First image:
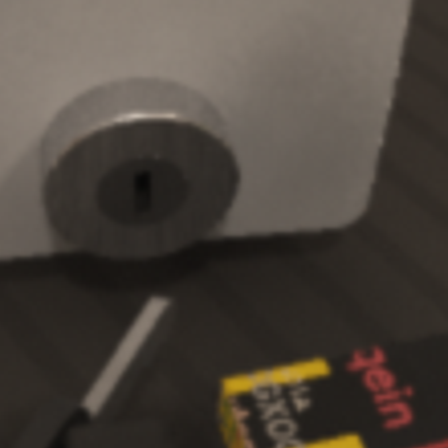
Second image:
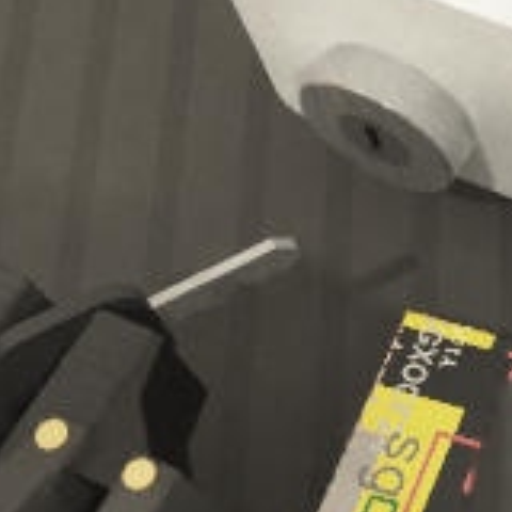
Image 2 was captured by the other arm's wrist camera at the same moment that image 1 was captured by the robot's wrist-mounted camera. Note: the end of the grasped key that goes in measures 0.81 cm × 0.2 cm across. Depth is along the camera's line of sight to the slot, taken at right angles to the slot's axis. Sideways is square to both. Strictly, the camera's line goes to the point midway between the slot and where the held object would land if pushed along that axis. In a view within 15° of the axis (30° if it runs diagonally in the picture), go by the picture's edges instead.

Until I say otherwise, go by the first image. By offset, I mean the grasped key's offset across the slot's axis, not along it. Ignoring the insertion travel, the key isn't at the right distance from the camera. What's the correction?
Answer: Move it farther from the camera.
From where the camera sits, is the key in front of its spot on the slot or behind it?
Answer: in front
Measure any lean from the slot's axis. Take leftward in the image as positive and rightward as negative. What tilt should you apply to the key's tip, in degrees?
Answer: 33°
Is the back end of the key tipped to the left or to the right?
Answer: left
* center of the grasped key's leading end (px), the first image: (169, 305)
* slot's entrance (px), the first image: (142, 192)
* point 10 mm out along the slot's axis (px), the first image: (152, 240)
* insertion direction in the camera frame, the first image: [-0.08, -0.82, 0.57]
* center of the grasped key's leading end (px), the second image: (296, 247)
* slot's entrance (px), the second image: (374, 140)
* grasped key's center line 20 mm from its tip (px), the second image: (182, 303)
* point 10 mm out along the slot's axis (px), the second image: (345, 186)
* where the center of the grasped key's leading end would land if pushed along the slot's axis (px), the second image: (371, 132)
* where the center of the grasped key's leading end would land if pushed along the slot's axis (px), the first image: (142, 180)
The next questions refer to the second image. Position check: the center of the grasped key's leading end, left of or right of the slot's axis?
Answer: left
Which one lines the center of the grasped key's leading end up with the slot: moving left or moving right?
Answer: right
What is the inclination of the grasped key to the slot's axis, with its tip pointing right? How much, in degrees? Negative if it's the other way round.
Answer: 30
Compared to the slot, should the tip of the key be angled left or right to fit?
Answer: Left.
